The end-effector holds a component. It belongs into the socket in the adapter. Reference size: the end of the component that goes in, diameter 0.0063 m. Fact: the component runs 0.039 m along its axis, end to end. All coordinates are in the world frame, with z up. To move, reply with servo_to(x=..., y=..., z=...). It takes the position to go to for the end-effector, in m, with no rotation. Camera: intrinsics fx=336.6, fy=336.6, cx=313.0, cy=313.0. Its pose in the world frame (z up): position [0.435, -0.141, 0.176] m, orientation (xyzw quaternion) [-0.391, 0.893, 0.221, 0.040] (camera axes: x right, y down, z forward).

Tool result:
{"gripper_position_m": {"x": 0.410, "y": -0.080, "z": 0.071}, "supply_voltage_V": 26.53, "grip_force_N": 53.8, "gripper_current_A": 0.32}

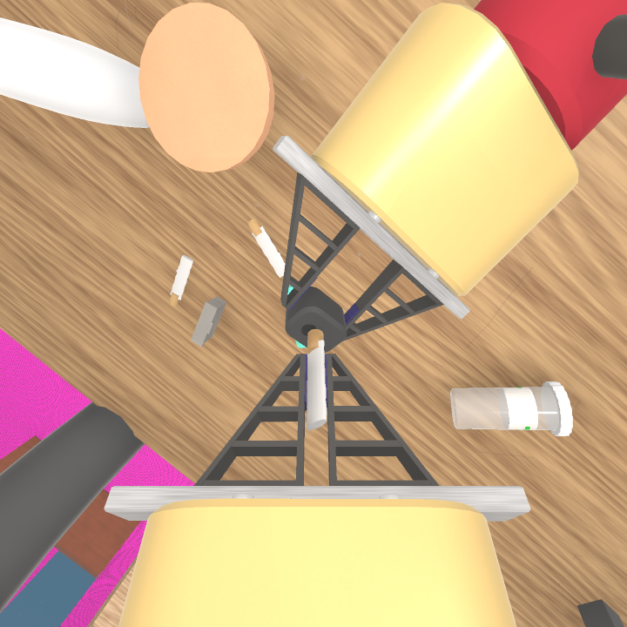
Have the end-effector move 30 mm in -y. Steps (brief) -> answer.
Now at {"x": 0.410, "y": -0.080, "z": 0.071}
Move by {"x": 0.000, "y": -0.030, "z": 0.000}
x: 0.410 + 0.000 = 0.410
y: -0.080 - 0.030 = -0.110
z: 0.071 + 0.000 = 0.071
Answer: servo_to(x=0.410, y=-0.110, z=0.071)
